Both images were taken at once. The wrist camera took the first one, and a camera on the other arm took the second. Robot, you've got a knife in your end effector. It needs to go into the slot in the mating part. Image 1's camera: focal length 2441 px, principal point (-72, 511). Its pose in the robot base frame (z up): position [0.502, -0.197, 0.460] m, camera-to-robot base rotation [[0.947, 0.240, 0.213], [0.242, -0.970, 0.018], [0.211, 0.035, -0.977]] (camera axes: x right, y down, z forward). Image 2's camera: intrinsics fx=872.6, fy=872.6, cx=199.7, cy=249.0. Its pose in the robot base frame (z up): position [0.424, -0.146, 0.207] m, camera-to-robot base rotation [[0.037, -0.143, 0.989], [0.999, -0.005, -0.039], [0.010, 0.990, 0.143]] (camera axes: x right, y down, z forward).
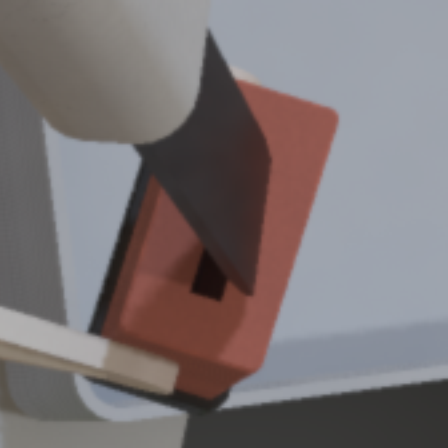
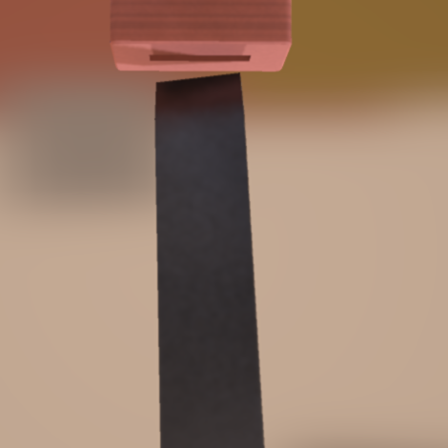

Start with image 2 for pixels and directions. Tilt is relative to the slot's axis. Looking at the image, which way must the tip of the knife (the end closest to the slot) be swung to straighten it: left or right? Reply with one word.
right
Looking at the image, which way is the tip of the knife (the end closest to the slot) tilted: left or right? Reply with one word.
left
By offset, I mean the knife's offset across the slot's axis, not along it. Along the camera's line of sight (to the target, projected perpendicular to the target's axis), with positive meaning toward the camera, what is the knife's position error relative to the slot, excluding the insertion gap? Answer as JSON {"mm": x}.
{"mm": -3}
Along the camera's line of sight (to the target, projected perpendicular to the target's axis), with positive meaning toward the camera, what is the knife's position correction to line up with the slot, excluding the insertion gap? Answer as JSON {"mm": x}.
{"mm": 3}
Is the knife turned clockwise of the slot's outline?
No.
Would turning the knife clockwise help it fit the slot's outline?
Yes.
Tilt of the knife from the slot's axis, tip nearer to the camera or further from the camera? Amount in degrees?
17 deg further
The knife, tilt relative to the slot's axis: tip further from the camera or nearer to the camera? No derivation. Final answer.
Further
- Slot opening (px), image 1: (229, 220)
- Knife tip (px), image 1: (258, 227)
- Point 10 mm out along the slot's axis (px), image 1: (240, 207)
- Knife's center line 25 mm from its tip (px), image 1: (222, 168)
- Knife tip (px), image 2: (198, 78)
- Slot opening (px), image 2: (199, 58)
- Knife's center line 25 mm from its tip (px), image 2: (202, 201)
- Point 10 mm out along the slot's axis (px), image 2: (200, 112)
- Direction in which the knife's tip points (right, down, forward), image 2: [-0.03, -0.93, 0.37]
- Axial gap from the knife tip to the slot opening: 3 mm
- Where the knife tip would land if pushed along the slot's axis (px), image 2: (198, 63)
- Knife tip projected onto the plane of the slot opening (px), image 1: (255, 231)
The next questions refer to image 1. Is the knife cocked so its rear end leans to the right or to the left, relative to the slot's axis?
Left
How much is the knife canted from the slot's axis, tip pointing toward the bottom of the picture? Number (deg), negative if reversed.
6
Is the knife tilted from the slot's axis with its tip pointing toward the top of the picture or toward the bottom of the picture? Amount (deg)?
6 deg down
